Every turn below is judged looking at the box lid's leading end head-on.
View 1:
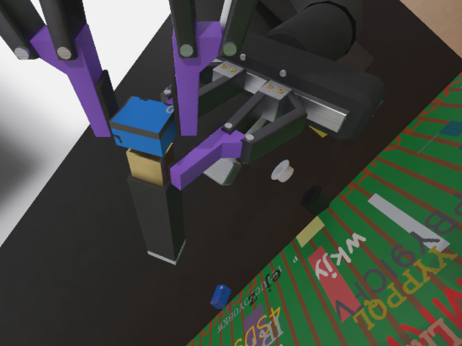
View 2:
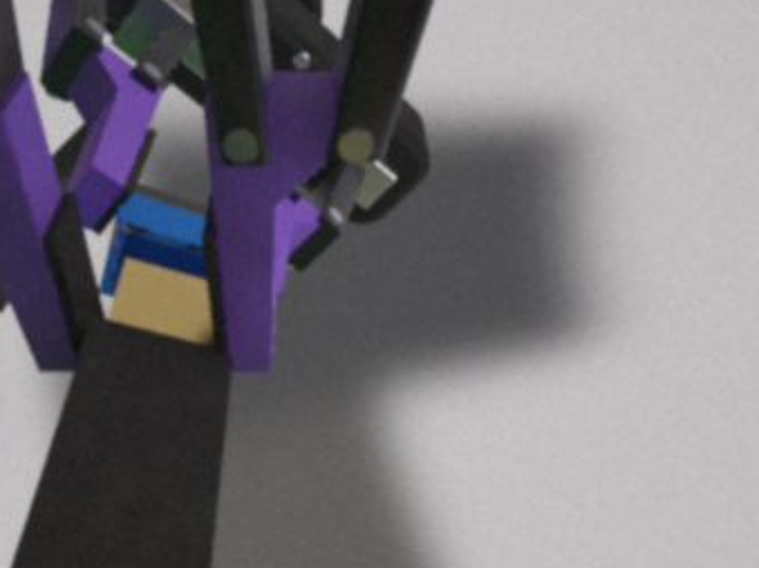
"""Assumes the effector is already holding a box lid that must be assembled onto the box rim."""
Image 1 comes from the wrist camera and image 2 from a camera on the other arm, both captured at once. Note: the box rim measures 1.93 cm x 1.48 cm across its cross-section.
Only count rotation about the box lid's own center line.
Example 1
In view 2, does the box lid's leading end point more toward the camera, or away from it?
toward
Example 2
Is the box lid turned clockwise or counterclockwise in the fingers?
counterclockwise
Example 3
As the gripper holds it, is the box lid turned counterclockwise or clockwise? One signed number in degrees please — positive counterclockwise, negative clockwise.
20
